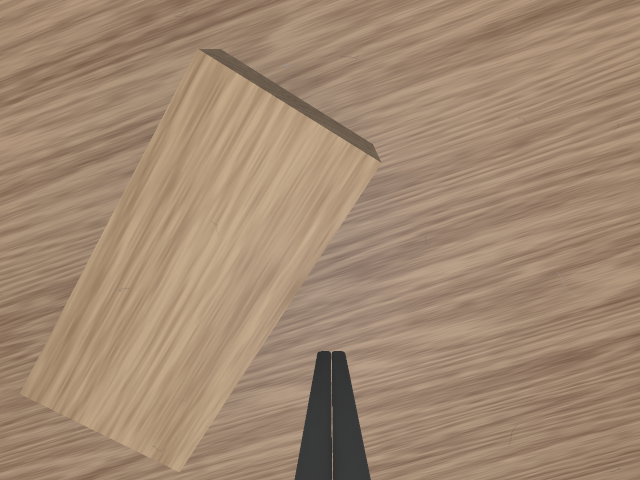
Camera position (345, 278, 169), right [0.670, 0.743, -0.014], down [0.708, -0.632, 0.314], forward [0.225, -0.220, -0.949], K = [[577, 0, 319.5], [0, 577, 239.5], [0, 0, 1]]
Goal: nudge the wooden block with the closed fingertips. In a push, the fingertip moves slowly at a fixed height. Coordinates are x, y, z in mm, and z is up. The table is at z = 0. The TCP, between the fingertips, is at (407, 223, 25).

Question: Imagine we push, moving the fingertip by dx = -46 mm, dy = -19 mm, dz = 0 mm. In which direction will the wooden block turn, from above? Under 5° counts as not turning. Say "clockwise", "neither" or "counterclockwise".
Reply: clockwise
